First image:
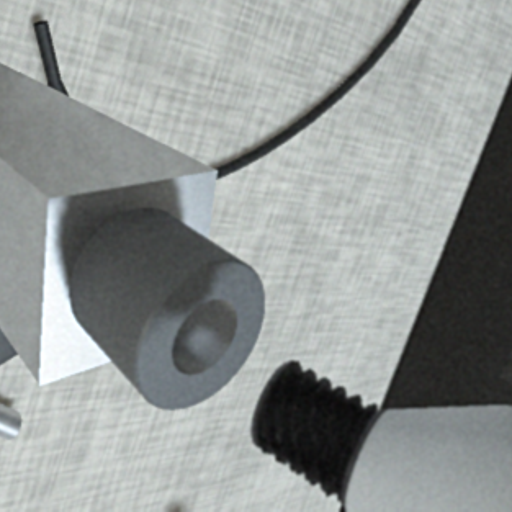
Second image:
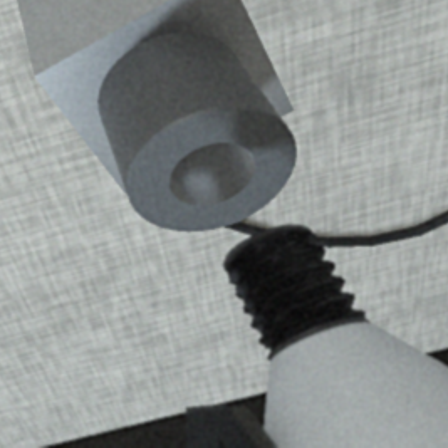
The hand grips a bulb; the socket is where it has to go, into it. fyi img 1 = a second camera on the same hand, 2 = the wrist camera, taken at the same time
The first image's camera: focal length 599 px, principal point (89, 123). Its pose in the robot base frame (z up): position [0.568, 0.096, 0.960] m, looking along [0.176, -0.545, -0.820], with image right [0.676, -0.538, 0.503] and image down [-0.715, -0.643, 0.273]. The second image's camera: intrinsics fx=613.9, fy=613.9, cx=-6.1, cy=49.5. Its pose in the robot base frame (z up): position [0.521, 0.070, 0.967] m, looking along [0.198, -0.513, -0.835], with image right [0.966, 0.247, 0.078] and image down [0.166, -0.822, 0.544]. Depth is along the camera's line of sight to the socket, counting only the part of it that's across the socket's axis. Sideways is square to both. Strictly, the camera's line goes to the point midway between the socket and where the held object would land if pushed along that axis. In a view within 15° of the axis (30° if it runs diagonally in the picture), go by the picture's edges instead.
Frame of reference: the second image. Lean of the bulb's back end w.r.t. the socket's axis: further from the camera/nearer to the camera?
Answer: further
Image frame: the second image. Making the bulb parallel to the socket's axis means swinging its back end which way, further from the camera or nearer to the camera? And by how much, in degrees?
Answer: 14 degrees nearer
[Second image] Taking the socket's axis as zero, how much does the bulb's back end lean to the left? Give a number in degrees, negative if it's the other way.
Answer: -1
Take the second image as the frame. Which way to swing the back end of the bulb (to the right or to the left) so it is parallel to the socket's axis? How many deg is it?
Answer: 1 degree left
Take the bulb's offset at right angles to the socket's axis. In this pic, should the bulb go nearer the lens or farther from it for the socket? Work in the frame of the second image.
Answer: Farther
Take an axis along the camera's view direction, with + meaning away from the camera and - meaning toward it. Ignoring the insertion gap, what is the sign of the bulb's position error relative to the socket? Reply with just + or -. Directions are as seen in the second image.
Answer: -
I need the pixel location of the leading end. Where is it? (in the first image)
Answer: (274, 401)
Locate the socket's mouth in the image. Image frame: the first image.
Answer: (205, 337)
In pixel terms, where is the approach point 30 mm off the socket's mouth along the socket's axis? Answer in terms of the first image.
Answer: (385, 490)
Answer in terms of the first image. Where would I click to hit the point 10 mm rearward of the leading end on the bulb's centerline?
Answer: (352, 449)
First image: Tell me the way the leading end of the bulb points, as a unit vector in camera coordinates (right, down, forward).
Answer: [-0.69, -0.24, 0.68]
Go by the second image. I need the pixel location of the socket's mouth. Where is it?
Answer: (212, 175)
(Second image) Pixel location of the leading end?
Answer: (265, 247)
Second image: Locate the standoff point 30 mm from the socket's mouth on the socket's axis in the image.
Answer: (316, 374)
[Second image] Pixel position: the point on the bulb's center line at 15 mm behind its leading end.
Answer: (338, 375)
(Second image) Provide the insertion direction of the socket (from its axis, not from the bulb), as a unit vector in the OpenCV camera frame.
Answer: [-0.08, -0.54, 0.84]
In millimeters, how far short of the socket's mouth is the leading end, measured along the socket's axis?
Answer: 15.9 mm
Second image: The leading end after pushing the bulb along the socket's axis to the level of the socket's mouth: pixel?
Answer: (216, 158)
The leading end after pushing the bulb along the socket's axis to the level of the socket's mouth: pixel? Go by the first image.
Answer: (192, 331)
